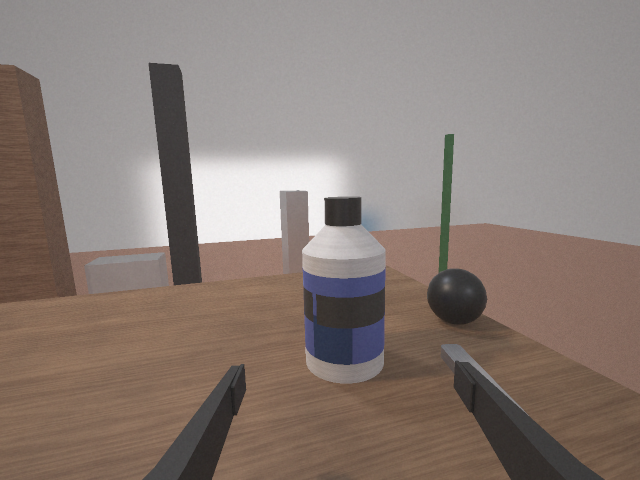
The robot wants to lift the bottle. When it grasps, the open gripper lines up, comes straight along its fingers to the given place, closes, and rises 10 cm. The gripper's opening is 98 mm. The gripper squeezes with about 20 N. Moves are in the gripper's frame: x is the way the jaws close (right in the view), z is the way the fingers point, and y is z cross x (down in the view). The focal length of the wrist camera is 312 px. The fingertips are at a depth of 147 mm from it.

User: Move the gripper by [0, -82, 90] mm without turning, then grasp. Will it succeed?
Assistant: No.
